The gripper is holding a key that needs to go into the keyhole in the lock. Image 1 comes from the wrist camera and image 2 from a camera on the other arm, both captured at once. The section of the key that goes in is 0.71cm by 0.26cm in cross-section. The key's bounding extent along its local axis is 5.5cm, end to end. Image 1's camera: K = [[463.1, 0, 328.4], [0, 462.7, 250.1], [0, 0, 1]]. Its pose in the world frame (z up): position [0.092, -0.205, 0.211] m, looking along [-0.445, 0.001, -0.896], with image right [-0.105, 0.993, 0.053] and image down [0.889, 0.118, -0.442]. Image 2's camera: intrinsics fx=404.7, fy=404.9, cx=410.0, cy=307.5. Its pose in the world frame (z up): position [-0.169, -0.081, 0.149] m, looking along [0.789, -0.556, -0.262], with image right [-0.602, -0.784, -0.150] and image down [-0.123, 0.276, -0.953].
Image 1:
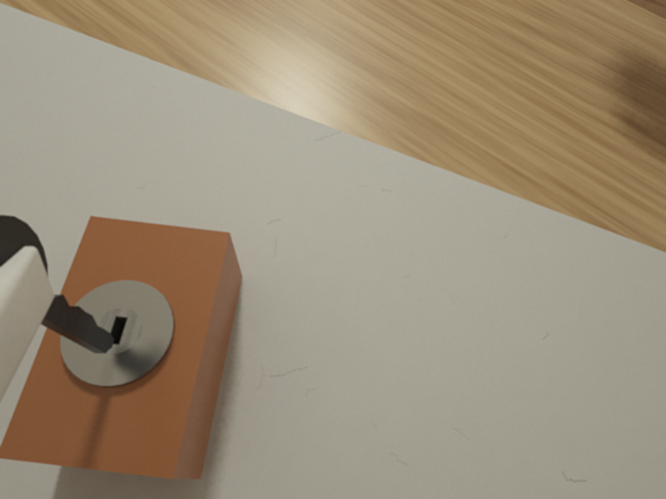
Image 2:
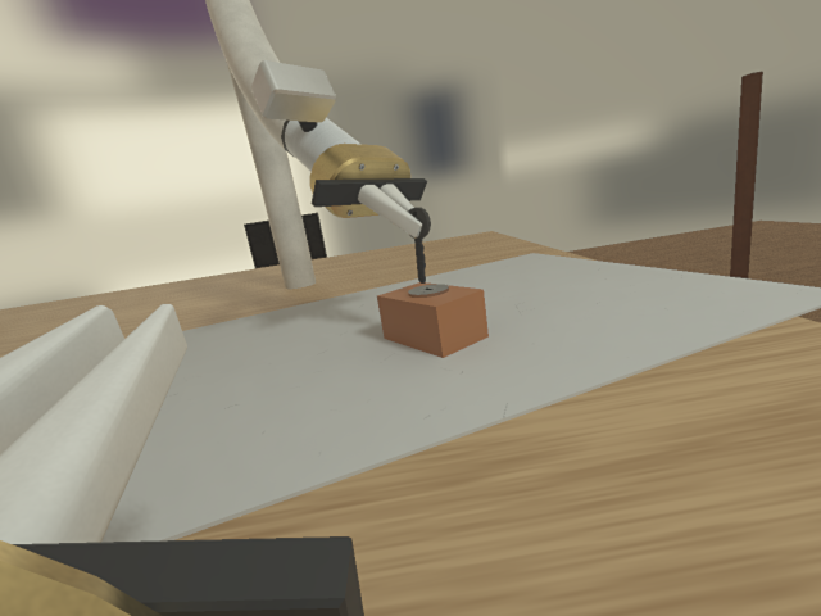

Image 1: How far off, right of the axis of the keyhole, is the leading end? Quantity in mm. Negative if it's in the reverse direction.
-0.1
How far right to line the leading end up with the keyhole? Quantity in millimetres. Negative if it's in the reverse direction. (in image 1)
0.1
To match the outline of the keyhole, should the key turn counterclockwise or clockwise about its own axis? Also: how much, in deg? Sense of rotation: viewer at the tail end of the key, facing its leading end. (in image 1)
clockwise, 7°
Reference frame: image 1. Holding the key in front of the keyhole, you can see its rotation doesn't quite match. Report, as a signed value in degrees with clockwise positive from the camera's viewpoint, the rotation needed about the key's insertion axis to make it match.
+7 degrees
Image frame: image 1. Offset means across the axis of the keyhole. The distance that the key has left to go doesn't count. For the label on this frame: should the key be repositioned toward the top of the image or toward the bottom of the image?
Top
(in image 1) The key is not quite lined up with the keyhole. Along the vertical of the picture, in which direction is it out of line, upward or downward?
Downward
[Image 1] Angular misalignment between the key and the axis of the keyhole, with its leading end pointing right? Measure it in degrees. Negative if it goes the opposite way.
4
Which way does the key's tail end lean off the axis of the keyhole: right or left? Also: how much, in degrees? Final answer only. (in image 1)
left, 4°
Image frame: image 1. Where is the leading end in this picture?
(108, 343)
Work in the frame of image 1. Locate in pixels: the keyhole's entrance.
(117, 330)
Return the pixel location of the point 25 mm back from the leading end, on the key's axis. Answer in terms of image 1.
(57, 312)
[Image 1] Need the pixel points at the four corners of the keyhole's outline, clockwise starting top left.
(115, 316), (127, 317), (119, 344), (106, 343)
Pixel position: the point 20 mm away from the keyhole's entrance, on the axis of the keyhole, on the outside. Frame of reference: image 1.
(88, 306)
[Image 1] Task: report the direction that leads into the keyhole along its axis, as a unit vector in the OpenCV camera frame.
[-0.05, 0.44, 0.90]
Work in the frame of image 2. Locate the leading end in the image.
(423, 283)
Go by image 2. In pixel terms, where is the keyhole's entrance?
(428, 289)
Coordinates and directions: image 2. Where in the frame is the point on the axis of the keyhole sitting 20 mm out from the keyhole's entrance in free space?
(424, 262)
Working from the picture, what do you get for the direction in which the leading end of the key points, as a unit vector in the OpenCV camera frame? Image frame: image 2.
[0.09, 0.97, 0.22]
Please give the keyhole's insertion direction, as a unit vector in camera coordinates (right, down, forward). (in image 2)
[0.15, 0.95, 0.26]
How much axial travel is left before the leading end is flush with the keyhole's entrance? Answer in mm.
4.1 mm
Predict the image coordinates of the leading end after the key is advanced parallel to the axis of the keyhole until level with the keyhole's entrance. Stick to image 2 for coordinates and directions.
(423, 288)
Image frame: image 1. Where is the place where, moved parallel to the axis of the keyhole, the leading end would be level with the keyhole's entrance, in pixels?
(113, 346)
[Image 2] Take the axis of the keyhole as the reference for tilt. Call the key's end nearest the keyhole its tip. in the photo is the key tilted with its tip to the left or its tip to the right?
left
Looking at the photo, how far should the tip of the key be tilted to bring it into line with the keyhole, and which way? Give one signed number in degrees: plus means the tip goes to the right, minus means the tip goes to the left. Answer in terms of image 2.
3°
